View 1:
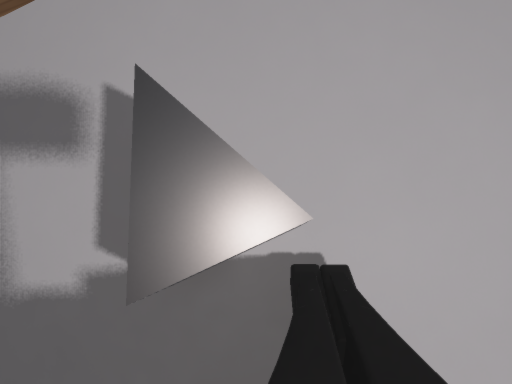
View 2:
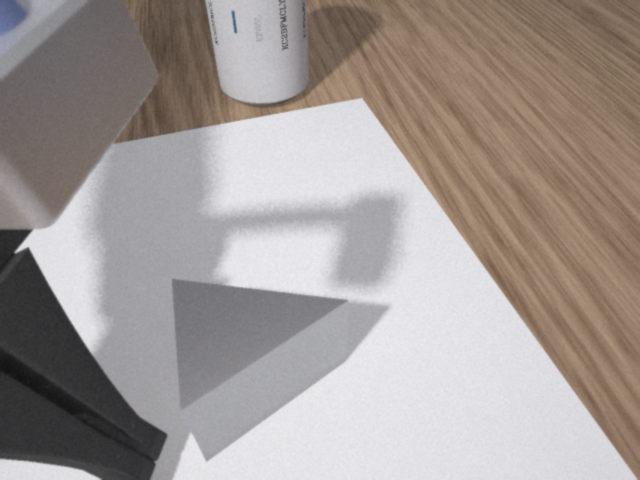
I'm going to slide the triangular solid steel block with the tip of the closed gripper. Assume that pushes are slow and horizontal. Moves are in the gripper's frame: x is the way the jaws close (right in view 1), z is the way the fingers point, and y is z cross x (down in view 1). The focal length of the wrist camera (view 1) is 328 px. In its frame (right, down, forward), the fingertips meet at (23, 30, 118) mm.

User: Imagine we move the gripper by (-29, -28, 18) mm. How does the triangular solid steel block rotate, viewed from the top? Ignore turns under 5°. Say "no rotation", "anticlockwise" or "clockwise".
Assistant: anticlockwise

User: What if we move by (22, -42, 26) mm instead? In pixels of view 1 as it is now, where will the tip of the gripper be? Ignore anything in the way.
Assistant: (375, 140)

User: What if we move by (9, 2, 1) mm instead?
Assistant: (344, 276)

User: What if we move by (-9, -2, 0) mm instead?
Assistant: (294, 269)
